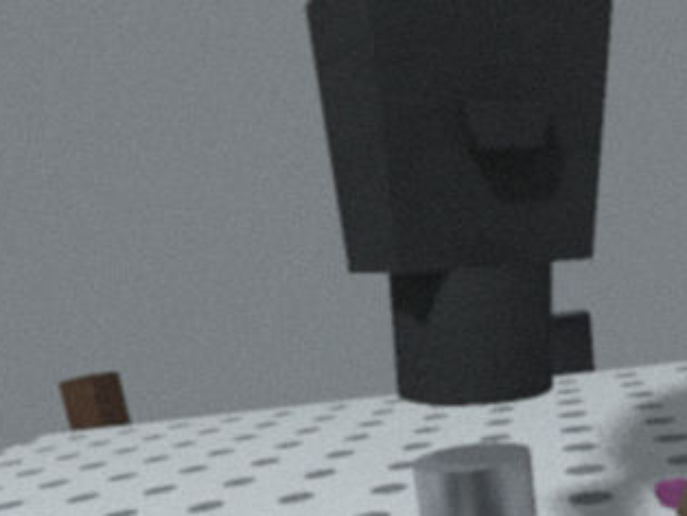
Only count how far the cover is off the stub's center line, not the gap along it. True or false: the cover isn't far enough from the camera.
True
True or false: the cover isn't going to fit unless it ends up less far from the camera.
False
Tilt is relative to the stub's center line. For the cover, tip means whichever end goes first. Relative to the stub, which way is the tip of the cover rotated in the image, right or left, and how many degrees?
Left, 4 degrees
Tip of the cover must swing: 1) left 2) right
2
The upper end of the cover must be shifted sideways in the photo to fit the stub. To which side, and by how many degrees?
Left, 4°
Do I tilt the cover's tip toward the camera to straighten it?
Yes.
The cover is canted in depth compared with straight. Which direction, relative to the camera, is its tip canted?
Away from the camera
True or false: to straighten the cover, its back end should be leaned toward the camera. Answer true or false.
false
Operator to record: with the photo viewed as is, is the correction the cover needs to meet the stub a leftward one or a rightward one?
Leftward
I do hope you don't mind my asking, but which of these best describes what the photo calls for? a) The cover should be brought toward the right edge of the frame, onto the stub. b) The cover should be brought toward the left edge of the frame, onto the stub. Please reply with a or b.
b
